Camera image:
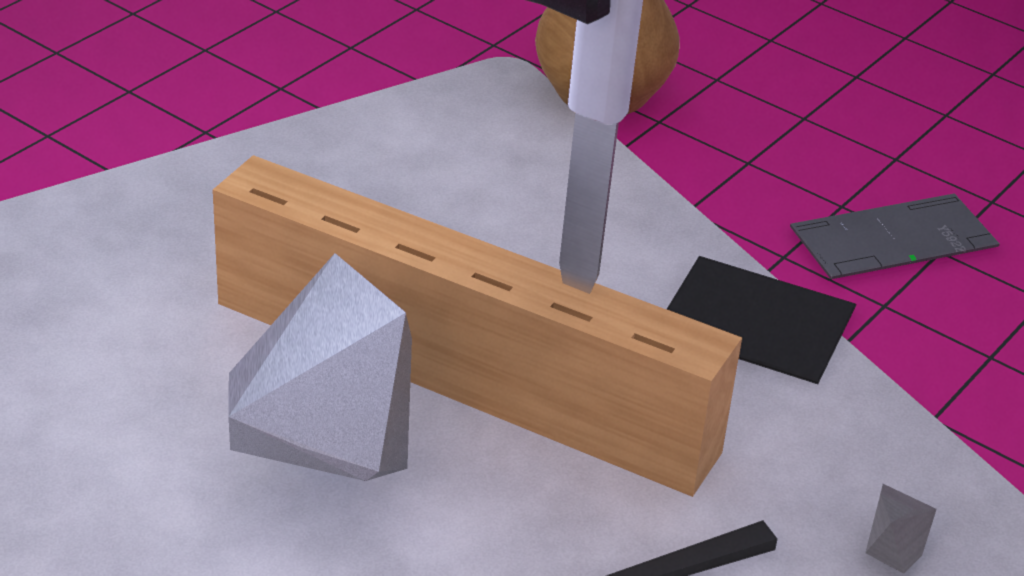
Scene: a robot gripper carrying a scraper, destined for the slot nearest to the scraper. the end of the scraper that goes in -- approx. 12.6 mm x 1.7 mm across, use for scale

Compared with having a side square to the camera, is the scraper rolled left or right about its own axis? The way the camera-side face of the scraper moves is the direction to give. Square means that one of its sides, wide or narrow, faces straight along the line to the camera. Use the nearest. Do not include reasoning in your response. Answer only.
left
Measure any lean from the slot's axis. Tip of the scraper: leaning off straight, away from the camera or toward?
Away
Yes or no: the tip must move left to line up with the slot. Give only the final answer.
yes
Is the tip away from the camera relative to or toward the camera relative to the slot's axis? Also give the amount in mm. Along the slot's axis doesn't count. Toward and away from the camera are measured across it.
away, 2.6 mm
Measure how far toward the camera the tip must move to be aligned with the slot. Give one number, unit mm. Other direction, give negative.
+2.6
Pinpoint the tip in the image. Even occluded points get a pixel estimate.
(576, 287)
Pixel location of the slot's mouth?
(571, 312)
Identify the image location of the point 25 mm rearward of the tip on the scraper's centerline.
(584, 225)
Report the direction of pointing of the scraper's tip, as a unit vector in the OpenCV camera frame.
[-0.07, 0.73, 0.68]
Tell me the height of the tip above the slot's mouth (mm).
7.5 mm
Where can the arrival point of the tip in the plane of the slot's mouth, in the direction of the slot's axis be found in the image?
(574, 307)
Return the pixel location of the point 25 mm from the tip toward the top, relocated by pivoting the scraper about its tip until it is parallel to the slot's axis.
(583, 221)
